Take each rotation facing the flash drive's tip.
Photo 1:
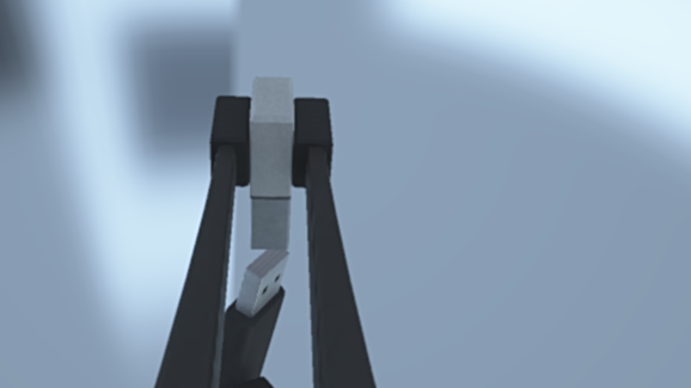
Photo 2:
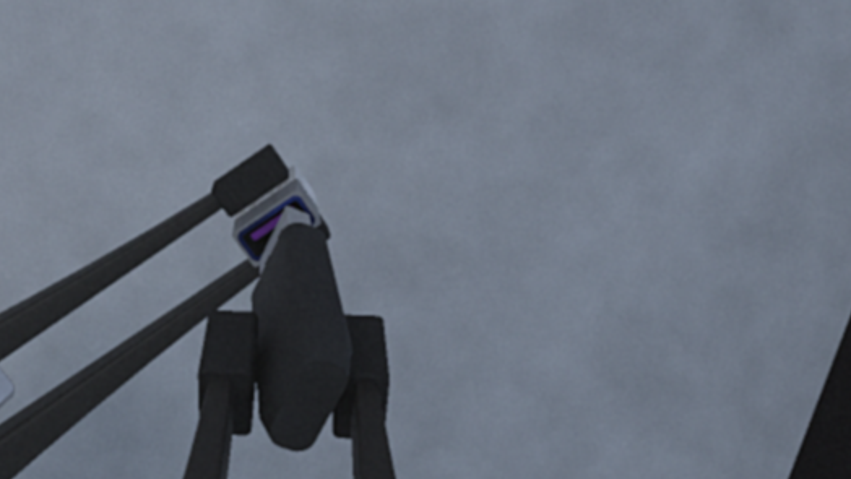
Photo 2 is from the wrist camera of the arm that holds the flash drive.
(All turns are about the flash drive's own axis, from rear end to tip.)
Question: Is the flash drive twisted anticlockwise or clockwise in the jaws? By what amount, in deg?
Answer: 23° anticlockwise
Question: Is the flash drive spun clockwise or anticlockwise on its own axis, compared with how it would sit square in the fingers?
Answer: Anticlockwise
